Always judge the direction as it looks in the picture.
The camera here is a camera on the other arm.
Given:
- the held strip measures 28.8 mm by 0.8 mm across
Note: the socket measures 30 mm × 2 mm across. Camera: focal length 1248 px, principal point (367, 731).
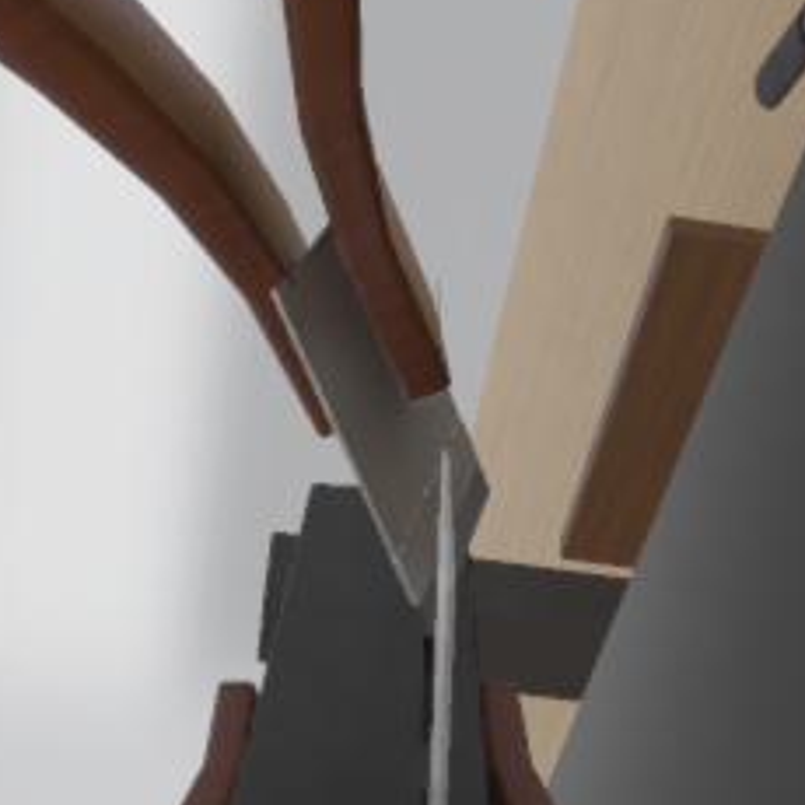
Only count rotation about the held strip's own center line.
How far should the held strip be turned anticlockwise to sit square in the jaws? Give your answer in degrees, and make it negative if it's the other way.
16
